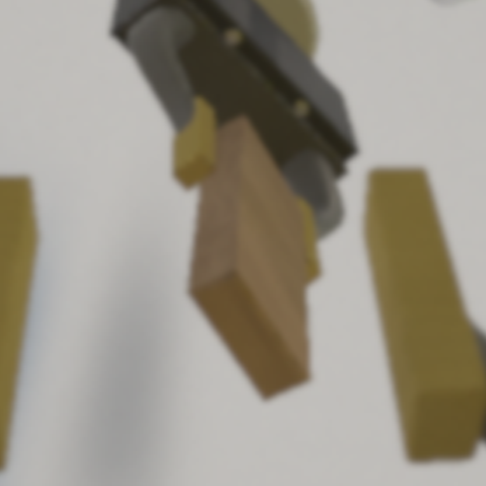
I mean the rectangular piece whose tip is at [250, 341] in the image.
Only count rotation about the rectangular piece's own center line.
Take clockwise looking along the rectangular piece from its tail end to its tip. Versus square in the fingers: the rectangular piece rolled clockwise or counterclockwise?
counterclockwise
